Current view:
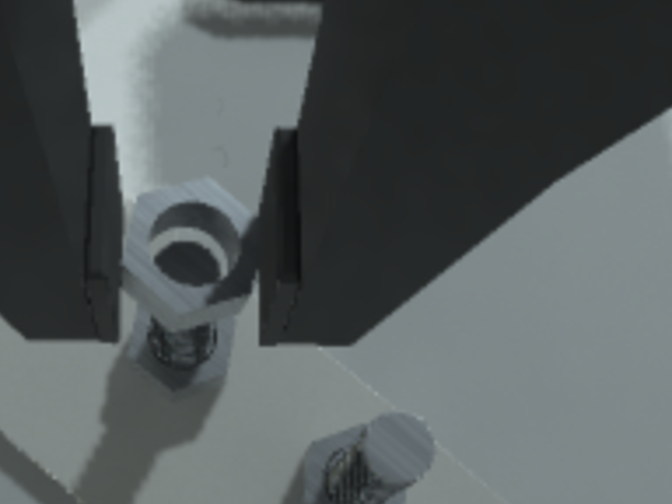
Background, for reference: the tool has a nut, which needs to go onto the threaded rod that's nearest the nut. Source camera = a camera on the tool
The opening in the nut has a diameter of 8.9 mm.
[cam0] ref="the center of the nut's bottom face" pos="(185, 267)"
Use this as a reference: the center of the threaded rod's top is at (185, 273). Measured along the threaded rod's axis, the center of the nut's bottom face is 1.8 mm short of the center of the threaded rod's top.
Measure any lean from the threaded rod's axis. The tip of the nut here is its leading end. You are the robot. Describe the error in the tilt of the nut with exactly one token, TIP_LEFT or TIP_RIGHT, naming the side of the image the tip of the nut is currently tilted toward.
TIP_LEFT
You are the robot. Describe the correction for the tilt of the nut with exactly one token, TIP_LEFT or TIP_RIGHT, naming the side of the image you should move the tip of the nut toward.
TIP_RIGHT
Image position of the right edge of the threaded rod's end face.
(221, 274)
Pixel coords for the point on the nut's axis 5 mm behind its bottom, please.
(191, 249)
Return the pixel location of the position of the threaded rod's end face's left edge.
(148, 271)
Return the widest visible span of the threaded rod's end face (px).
73
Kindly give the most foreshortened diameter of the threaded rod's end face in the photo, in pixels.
68
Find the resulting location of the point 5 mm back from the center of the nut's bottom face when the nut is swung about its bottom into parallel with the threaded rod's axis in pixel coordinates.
(186, 249)
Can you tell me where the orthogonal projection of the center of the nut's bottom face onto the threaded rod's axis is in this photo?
(185, 267)
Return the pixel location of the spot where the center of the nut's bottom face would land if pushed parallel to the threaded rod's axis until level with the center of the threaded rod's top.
(185, 273)
